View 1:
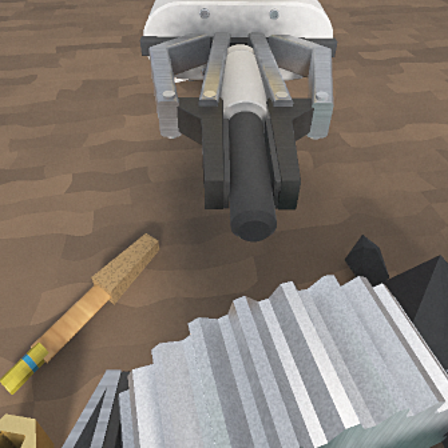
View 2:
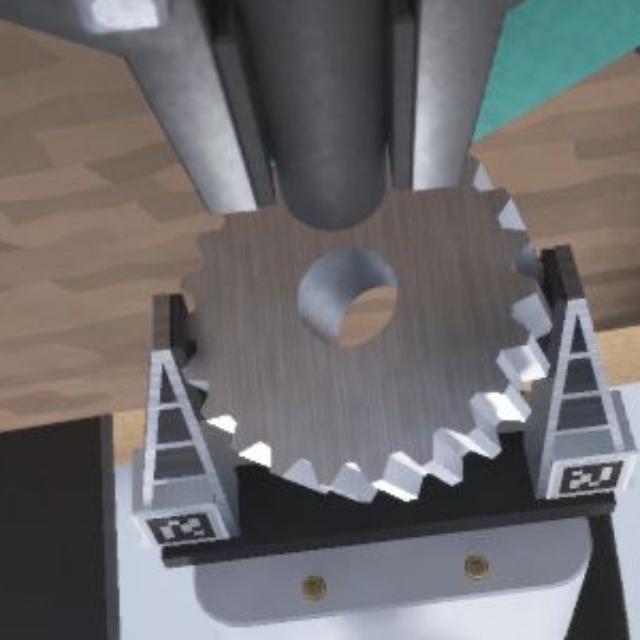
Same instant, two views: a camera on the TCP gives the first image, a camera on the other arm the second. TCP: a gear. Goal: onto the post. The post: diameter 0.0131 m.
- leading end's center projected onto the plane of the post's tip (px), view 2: x=334, y=197
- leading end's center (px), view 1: x=266, y=365
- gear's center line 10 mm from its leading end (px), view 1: x=286, y=421
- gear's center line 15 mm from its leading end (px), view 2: x=374, y=323
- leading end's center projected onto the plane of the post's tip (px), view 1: x=254, y=228
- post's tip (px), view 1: x=254, y=231
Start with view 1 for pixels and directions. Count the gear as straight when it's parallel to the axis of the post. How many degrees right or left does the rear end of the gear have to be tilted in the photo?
16° left.
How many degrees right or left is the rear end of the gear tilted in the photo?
16° right.
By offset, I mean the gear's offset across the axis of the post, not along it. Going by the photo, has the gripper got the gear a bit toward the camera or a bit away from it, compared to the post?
A bit toward the camera, 1.2 mm.
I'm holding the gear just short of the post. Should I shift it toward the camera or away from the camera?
I should shift it away from the camera.
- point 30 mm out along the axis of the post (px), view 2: x=344, y=278
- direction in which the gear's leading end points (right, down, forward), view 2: [-0.30, -0.28, -0.91]
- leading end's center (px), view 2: x=346, y=296
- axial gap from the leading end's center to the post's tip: 34.8 mm
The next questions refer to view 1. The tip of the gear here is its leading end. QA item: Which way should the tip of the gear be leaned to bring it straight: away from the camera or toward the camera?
The tip should be leaned 2° away from the camera.
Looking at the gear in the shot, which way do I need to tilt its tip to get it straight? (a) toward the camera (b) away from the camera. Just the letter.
b
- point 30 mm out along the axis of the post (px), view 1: x=263, y=343
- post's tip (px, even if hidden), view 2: x=333, y=189
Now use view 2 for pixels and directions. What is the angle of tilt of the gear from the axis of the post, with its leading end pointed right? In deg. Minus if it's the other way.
-16
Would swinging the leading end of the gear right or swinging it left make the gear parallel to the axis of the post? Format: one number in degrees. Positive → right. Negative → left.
16
